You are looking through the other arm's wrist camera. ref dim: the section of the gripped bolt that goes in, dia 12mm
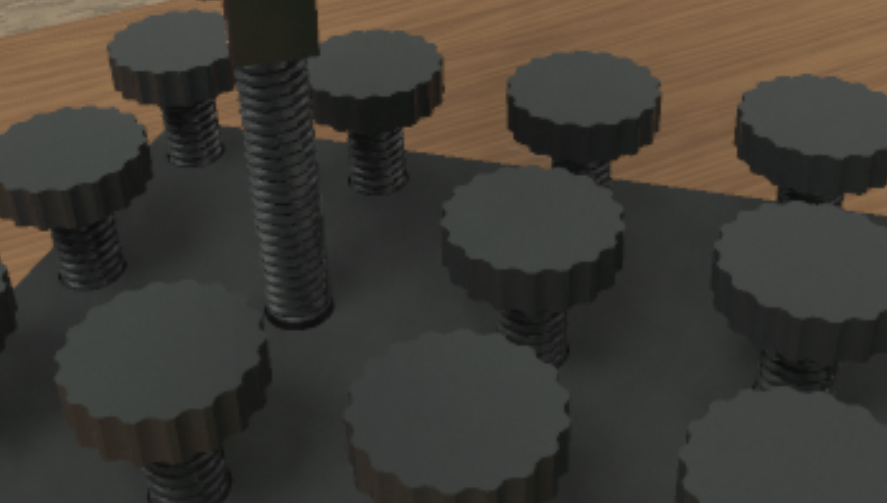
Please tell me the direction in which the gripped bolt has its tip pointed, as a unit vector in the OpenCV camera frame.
[0.04, 0.87, 0.50]
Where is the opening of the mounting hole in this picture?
(299, 307)
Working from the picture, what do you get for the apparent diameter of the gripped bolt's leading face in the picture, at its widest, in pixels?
65
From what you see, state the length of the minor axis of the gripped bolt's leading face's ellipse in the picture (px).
41
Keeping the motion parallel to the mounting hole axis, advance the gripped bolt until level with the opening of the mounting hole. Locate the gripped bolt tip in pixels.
(300, 307)
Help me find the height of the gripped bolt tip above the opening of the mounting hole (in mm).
1.1
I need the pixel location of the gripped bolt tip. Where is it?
(299, 302)
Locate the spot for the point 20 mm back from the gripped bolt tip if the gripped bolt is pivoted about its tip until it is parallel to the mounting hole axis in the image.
(288, 211)
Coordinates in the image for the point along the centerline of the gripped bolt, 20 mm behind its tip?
(288, 211)
